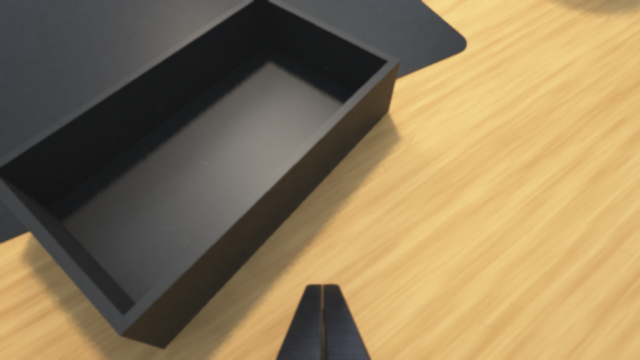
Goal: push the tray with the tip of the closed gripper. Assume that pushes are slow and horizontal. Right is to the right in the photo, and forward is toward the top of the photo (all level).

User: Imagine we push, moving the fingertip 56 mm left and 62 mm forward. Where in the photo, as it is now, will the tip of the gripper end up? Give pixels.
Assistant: (206, 158)

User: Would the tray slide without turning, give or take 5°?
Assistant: No

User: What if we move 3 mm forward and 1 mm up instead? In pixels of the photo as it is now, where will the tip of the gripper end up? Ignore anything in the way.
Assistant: (322, 280)

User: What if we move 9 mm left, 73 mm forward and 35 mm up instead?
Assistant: (300, 88)
